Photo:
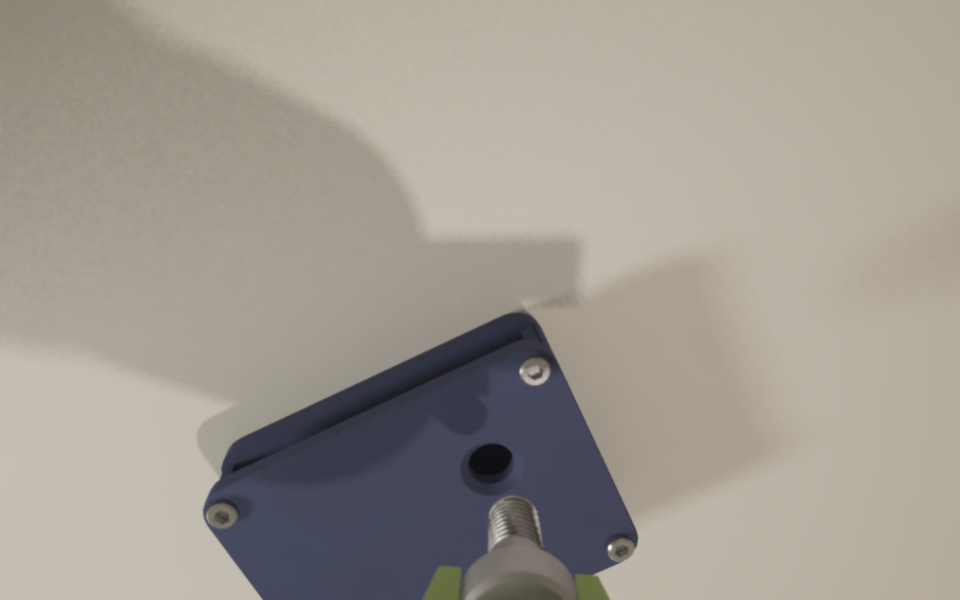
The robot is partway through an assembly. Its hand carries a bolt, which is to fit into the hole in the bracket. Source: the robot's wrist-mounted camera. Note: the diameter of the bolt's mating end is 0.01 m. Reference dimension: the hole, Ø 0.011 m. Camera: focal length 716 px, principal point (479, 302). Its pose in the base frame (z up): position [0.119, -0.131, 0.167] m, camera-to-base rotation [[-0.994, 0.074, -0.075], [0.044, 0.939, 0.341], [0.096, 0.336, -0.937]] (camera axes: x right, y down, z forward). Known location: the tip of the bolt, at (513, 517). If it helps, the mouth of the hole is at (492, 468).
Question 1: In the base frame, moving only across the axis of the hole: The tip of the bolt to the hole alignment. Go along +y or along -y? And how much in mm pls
6 mm +y
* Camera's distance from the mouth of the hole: 17.2 cm
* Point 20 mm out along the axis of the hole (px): (503, 521)
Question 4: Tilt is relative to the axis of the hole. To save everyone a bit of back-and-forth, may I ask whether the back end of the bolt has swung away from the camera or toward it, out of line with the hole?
Toward
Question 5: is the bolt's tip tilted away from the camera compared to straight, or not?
yes
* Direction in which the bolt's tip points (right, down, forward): [0.02, -0.22, 0.97]
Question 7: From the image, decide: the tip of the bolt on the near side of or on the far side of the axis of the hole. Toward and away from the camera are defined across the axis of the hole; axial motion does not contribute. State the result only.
Near side
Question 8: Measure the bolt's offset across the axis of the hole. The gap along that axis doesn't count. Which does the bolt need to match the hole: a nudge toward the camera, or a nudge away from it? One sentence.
It needs a nudge away from the camera.
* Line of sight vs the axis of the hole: 33 degrees
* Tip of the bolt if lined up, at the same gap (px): (507, 543)
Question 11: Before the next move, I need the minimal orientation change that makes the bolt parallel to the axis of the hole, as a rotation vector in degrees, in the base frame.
[-7, -6, 0]
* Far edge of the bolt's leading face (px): (517, 538)
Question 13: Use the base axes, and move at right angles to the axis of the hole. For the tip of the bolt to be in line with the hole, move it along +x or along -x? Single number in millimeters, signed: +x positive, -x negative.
1
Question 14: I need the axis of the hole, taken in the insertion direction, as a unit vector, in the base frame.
[0.00, 0.00, -1.00]
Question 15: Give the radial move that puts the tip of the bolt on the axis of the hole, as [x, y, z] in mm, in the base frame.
[1.4, 6.0, 0.0]
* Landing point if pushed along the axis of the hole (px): (497, 445)
